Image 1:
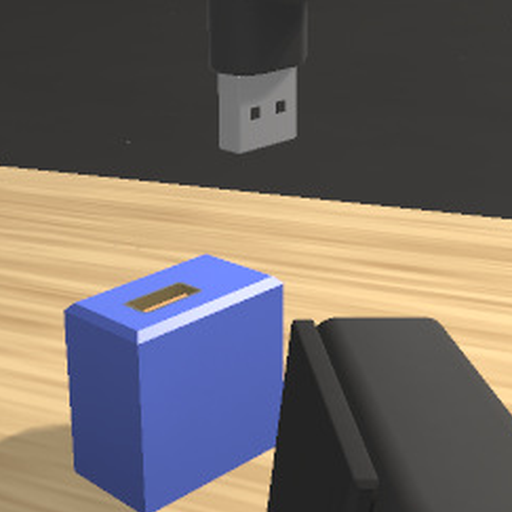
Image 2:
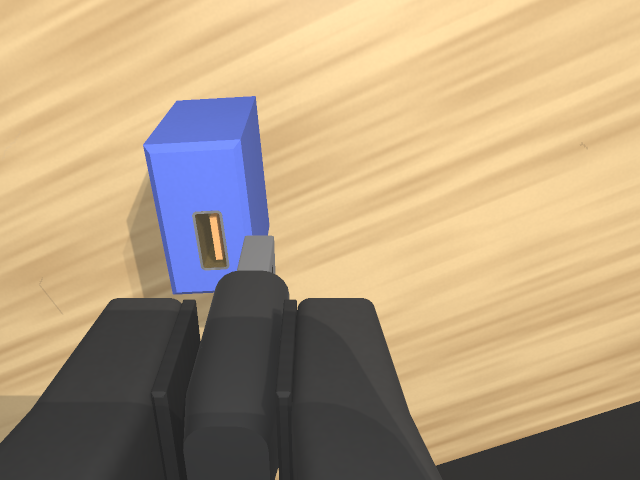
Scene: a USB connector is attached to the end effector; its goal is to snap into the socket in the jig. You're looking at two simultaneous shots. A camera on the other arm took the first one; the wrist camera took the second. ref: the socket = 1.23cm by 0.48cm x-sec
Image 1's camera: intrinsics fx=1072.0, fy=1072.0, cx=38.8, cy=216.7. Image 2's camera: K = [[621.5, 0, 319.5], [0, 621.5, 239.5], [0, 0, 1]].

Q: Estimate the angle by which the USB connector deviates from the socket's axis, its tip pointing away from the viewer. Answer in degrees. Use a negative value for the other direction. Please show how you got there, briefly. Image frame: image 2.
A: Tip at [261, 268]
30 mm back along its center line: [239, 403]
If it were straight, that would be at [238, 403]
The difference has a component of 0.4 px away from the viewer
At about 6.72 px/mm, that's 0.4 / 6.72 = 0.1 mm
Its tail end leans asin(0.1 / 30) = 0° that way
=> 0
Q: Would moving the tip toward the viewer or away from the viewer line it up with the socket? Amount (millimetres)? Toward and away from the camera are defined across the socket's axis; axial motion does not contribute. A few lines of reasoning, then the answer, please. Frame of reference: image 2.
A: Image 2: tip at [261, 268], socket at [211, 241]
Image 1: tip at [257, 143], socket at [163, 297]
Let g be the gap along the axis, d the offset away from image 2's camera, and s the offset to the right in image 2
s ≈ 9.6 mm
In image 2 it looks 1.8 mm out along the axis: 0.49 g + 0.87 d - 0.07 s = 1.8
In image 1 it looks 23.0 mm out along the axis: 0.92 g - 0.16 d - 0.36 s = 23.0
Solving: g = 26.6 mm, d = -12.2 mm
=> Away, 12.2 mm
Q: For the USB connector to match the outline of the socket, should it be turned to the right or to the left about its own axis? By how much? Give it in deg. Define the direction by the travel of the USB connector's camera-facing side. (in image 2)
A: Left, 3°
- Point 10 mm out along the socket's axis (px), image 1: [161, 240]
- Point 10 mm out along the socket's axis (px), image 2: [202, 266]
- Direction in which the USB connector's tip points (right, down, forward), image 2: [0.00, -0.47, 0.88]
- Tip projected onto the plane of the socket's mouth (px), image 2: [272, 199]
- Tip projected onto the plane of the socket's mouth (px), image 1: [258, 304]
